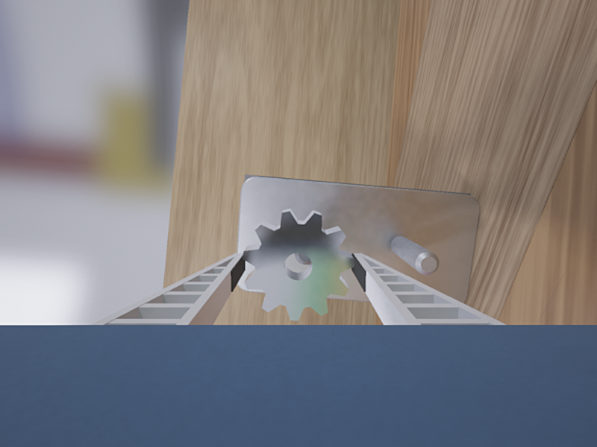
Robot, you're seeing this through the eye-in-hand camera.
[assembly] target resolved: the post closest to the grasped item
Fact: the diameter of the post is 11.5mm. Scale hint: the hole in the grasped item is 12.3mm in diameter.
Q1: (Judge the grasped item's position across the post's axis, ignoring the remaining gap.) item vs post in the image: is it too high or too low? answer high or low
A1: low

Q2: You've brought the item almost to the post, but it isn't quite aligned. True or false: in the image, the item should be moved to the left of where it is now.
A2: False
